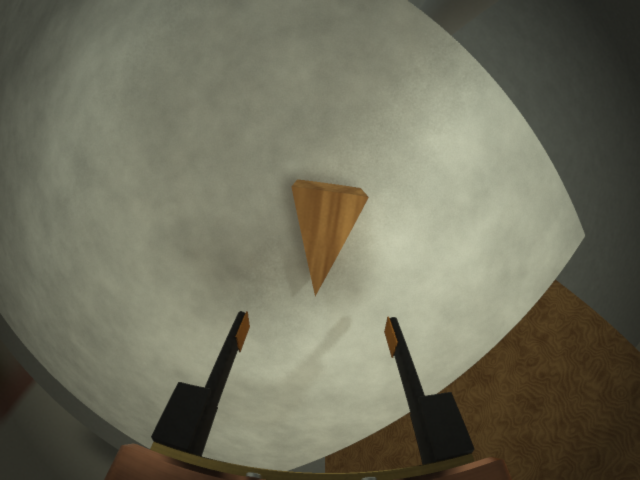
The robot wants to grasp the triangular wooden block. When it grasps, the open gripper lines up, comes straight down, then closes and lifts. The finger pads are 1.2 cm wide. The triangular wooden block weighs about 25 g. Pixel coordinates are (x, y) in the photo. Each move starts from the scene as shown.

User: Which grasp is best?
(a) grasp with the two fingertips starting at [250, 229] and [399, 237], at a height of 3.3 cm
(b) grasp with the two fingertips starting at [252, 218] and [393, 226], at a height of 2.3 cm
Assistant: (b)

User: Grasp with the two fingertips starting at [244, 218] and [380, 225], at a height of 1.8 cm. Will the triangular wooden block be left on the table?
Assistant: No

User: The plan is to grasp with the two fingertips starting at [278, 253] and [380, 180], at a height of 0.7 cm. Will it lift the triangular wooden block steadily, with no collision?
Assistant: Yes

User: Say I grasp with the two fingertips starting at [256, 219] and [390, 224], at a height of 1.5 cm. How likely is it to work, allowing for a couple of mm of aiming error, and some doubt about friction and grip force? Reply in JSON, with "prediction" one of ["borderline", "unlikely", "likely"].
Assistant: {"prediction": "likely"}

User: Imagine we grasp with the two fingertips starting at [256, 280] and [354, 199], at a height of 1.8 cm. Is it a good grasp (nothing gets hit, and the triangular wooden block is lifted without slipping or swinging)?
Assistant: No.

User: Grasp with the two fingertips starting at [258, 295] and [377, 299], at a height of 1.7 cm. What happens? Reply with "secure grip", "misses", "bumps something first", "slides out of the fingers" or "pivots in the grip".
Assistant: misses

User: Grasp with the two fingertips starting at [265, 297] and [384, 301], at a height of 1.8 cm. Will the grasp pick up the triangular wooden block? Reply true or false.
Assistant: false

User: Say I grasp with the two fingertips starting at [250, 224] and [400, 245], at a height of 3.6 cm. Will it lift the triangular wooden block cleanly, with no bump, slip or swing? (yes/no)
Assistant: no

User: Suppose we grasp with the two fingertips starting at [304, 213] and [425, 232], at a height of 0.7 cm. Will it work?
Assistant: No.

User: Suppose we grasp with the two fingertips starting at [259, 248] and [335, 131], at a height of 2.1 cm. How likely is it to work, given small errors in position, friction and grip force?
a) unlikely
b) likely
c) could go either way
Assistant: c
